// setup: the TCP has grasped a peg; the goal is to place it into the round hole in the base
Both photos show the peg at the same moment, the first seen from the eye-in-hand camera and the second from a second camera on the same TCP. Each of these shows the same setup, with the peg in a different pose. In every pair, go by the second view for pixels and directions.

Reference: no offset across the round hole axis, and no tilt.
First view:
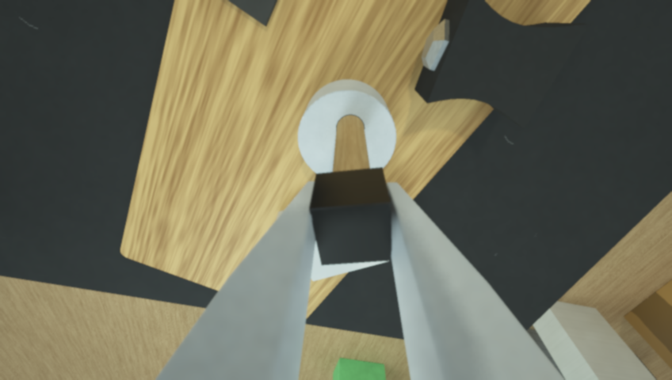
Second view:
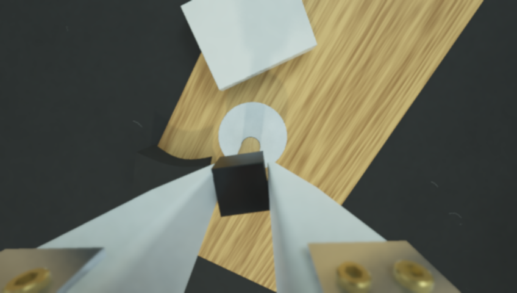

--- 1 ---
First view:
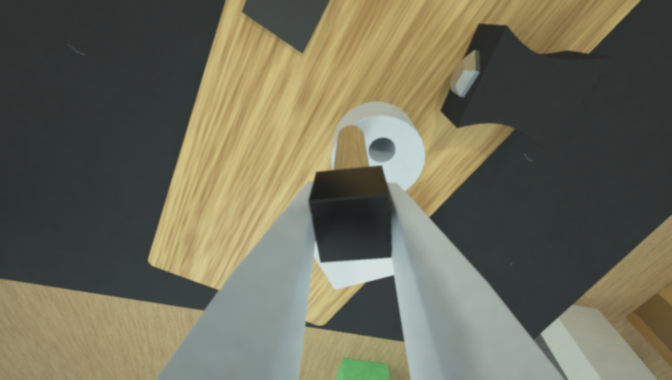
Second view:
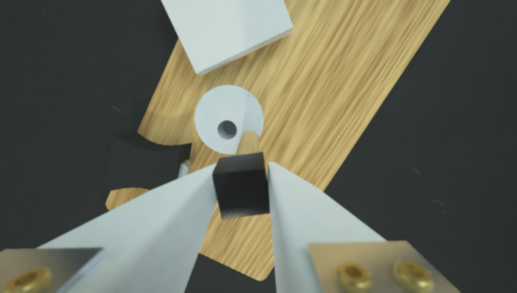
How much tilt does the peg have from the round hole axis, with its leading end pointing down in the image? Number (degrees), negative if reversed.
-5
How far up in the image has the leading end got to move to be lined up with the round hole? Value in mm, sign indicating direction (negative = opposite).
8.9
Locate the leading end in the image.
(249, 139)
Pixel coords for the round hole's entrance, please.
(227, 130)

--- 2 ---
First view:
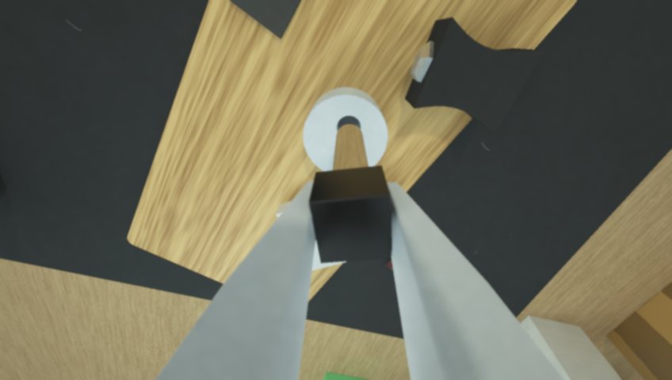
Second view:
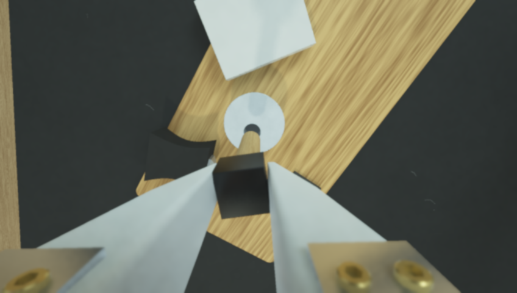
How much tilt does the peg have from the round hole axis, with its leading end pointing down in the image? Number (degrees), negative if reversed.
-1
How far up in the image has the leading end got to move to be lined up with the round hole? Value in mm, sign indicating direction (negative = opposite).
2.2
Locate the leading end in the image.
(250, 140)
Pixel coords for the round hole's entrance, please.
(252, 132)

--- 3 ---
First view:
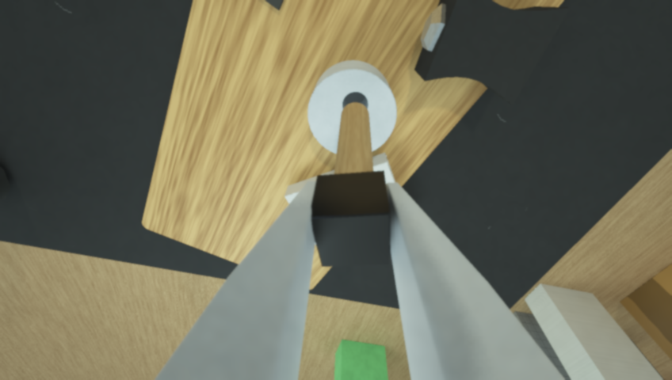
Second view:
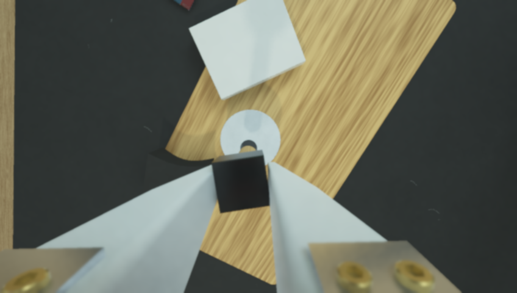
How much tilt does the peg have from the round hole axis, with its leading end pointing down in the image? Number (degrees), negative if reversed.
4
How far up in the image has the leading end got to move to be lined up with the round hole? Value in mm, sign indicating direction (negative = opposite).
1.7
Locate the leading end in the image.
(248, 155)
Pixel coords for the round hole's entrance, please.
(248, 148)
